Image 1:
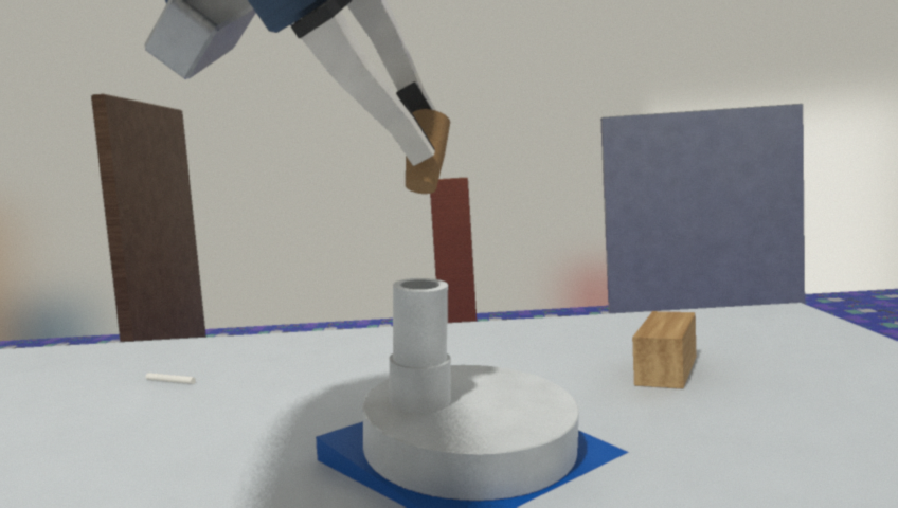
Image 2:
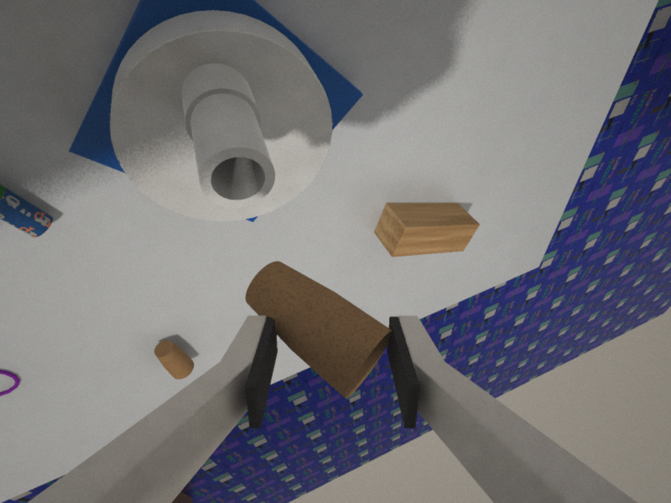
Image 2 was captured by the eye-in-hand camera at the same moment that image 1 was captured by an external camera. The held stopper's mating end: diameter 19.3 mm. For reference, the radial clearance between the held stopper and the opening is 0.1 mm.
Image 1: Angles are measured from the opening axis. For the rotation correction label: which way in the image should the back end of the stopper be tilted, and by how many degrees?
Left, 7.3°

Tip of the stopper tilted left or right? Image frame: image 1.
Left

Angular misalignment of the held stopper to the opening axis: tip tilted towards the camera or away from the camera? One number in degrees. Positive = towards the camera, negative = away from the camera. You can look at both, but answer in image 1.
32.3
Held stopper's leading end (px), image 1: [420, 187]
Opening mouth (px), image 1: [420, 284]
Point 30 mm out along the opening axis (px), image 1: [420, 224]
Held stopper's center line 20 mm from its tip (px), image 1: [425, 150]
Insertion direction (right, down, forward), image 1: [-0.01, 0.98, 0.20]
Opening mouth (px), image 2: [238, 179]
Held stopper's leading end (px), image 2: [265, 283]
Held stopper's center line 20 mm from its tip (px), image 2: [318, 324]
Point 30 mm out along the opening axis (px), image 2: [253, 237]
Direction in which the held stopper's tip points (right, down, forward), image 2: [-0.77, -0.52, 0.37]
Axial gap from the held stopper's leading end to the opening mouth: 48 mm
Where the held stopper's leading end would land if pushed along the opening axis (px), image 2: [238, 179]
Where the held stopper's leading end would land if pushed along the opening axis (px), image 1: [420, 284]
